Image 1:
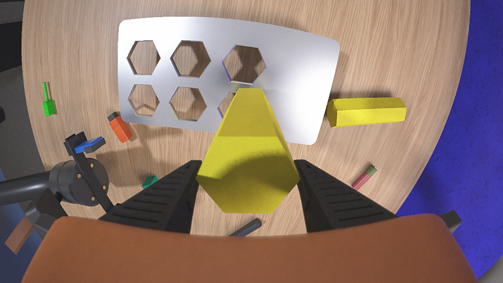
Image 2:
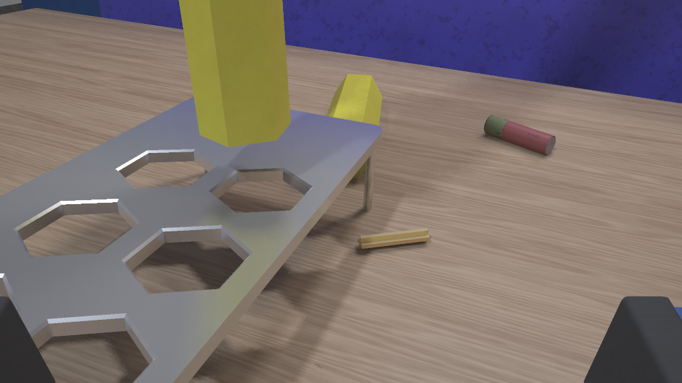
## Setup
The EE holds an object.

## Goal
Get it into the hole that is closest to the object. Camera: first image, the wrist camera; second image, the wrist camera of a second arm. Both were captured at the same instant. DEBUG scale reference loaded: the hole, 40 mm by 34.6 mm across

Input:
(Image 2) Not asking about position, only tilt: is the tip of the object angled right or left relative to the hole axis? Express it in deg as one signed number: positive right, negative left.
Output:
4
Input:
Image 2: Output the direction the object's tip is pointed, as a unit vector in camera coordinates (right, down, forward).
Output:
[0.02, 0.88, 0.48]
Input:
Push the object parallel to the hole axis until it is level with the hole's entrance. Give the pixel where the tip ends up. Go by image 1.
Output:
(250,100)
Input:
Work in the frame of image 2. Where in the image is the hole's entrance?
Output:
(261,188)
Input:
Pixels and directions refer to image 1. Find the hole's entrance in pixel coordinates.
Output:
(237,110)
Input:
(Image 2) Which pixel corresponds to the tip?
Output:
(246,128)
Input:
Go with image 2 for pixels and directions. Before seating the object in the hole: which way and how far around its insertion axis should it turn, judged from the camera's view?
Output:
clockwise 8°
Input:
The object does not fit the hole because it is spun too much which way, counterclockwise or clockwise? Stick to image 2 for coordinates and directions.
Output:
counterclockwise
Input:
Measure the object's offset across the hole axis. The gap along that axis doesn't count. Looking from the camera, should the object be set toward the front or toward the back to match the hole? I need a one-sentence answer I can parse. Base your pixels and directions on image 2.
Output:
It should be set toward the front.
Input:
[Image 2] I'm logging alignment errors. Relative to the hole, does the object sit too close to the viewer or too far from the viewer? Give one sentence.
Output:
It sits too far from the viewer.
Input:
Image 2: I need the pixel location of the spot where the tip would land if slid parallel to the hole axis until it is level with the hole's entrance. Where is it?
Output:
(248,172)
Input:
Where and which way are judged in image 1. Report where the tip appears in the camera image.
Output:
(250,106)
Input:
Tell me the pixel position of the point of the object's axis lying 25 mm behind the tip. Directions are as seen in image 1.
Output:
(249,114)
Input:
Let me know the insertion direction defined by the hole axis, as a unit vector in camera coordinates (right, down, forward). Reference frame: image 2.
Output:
[-0.04, 0.88, 0.48]
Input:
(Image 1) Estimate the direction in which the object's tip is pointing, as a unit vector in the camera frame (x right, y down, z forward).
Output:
[0.01, -0.41, 0.91]
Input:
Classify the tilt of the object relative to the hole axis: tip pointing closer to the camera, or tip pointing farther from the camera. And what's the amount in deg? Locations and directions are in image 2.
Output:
1° closer
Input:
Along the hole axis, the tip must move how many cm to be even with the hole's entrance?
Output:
2.03 cm
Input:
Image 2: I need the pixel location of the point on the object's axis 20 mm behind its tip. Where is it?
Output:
(241,81)
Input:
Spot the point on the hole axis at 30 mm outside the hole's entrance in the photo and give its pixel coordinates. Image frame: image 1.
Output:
(236,121)
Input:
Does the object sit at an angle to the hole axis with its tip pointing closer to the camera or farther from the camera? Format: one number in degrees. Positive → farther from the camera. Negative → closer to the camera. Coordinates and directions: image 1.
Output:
3
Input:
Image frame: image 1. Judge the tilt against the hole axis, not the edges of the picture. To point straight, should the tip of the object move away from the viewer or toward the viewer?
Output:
toward
